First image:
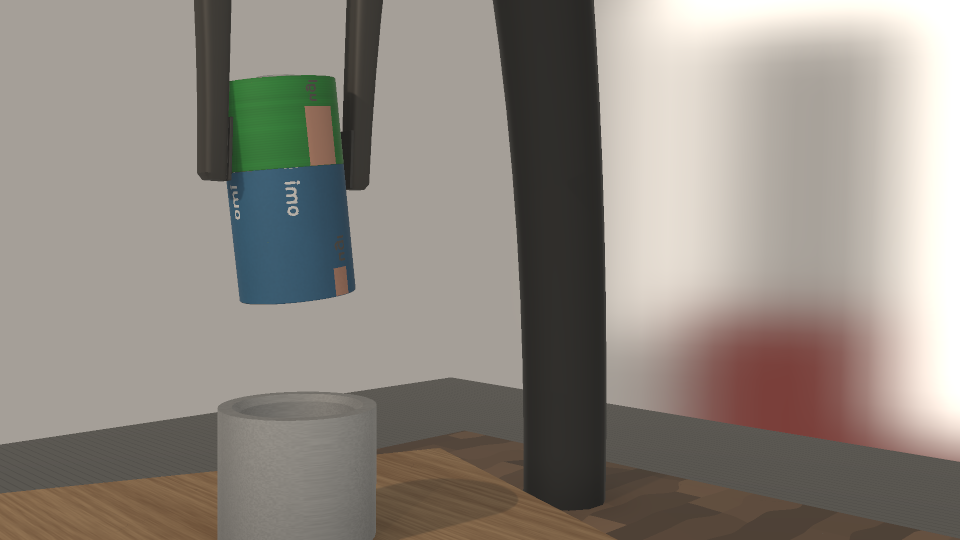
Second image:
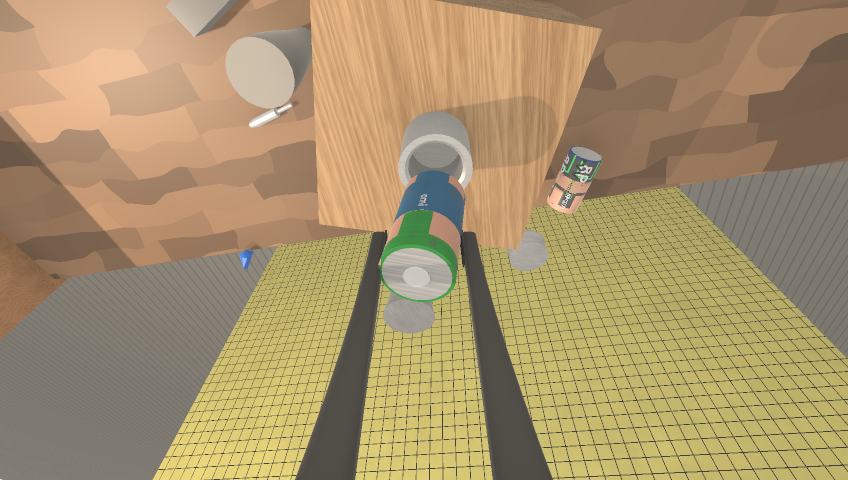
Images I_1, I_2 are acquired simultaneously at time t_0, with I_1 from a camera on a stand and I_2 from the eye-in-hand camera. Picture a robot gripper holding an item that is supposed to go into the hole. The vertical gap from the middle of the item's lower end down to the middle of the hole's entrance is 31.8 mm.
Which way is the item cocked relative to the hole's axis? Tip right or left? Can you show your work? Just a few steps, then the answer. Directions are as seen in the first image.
Tip at (298, 295)
50 mm back along its center line: (280, 120)
If it were straight, that would be at (298, 121)
The difference has a component of 18.5 px left
At about 3.59 px/mm, that's 18.5 / 3.59 = 5.2 mm
Its back end leans asin(5.2 / 50) = 6° that way, so its tip points right
=> right
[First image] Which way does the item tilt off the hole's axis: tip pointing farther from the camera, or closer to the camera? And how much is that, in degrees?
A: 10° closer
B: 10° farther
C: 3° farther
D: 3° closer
C
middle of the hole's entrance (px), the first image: (298, 405)
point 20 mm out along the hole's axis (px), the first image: (298, 336)
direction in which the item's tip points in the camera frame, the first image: [0.08, 0.99, 0.12]
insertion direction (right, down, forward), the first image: [-0.01, 1.00, 0.04]
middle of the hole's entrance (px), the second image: (435, 169)
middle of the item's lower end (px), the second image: (434, 197)
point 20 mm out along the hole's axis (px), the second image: (435, 186)
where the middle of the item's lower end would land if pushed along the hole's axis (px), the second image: (435, 169)
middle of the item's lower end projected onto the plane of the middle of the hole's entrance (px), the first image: (298, 405)
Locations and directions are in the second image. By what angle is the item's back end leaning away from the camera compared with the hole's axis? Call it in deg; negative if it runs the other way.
+1
